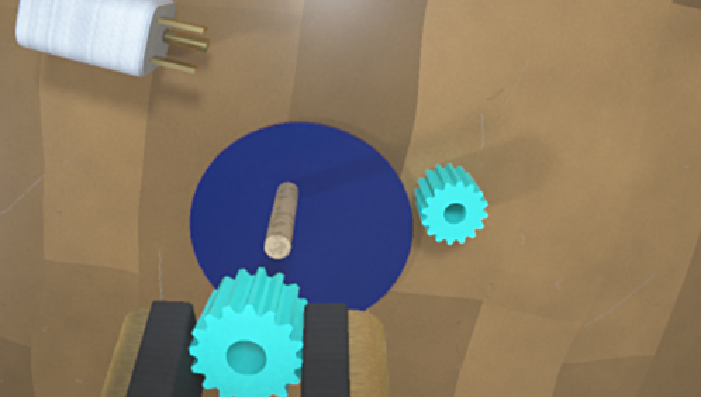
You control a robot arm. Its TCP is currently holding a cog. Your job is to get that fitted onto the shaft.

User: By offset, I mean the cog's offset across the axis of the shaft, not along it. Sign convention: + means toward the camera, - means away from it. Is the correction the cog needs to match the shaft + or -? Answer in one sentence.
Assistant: The correction is -.
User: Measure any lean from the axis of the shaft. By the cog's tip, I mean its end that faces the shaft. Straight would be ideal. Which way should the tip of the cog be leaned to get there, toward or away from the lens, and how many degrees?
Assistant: Toward the lens, 6°
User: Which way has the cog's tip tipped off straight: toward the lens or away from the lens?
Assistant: Away from the lens, by 6°.
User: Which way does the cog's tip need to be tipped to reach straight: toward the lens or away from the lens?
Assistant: Toward the lens, by 6°.
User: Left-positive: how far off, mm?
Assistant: 1.3 mm
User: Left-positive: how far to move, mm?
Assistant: -1.3 mm
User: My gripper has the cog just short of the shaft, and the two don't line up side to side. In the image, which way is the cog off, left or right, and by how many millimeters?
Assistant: Left, 1.3 mm
